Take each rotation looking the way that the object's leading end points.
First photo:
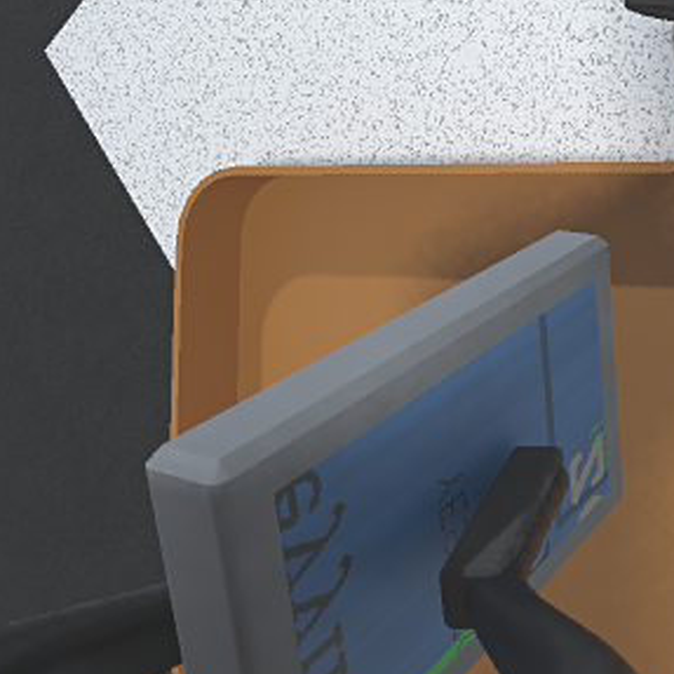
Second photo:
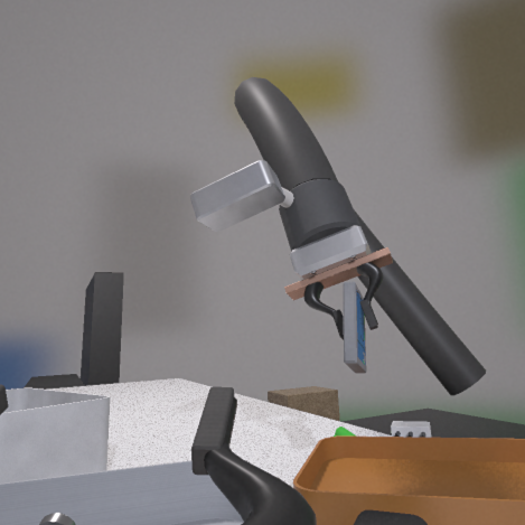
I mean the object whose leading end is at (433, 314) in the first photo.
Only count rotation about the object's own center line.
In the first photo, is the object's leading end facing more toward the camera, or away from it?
toward
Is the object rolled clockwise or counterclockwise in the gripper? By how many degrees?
counterclockwise, 18°
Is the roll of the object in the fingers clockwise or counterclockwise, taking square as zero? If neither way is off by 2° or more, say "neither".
counterclockwise
